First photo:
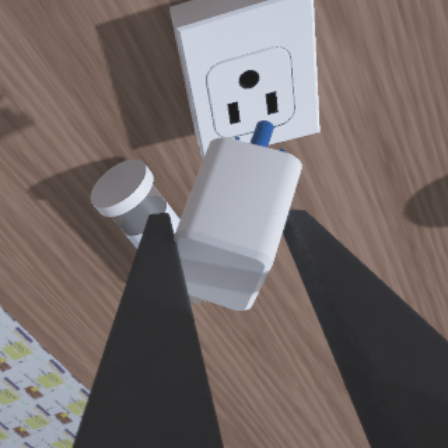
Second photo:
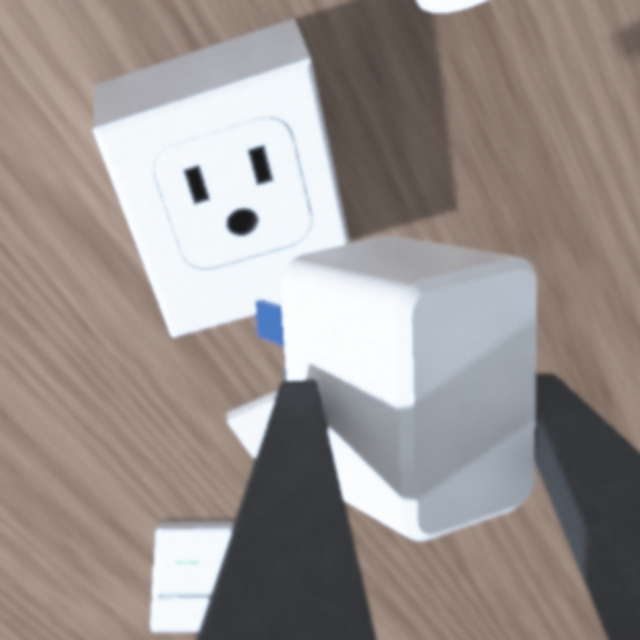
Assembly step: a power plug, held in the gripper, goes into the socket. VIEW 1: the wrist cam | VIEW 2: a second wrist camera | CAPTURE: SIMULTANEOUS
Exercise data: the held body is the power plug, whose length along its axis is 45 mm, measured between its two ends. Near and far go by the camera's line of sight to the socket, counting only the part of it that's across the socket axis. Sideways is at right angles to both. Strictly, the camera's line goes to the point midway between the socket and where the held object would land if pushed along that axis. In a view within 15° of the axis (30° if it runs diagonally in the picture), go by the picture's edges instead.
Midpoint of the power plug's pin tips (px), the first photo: [261, 137]
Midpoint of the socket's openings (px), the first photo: [251, 95]
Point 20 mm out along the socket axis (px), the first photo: [265, 125]
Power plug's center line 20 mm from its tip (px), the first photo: [241, 195]
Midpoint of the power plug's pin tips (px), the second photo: [293, 338]
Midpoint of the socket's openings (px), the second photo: [235, 197]
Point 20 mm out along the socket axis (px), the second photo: [246, 254]
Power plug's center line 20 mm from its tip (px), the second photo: [362, 363]
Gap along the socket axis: 37.6 mm
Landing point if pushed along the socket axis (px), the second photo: [265, 222]
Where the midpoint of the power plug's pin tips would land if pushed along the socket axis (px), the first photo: [235, 78]
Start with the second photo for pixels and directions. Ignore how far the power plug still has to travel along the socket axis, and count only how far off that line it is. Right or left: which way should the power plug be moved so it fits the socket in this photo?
left
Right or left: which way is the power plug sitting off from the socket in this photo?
right
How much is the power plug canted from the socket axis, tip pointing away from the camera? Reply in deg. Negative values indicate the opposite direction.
+19
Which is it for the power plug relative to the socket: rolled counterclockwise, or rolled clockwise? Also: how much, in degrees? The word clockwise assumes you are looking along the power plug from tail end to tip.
Clockwise, 16 degrees
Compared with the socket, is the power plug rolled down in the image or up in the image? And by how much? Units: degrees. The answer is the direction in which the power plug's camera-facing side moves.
Up, 16 degrees
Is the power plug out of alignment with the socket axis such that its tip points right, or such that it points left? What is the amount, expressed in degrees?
Left, 28 degrees
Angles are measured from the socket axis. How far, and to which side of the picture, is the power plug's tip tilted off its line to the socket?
28° to the left
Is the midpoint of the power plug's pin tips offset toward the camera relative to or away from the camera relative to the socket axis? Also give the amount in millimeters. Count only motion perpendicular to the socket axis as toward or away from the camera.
Away, 7.3 mm
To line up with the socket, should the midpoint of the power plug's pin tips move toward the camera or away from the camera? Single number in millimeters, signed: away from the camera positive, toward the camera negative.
-7.3
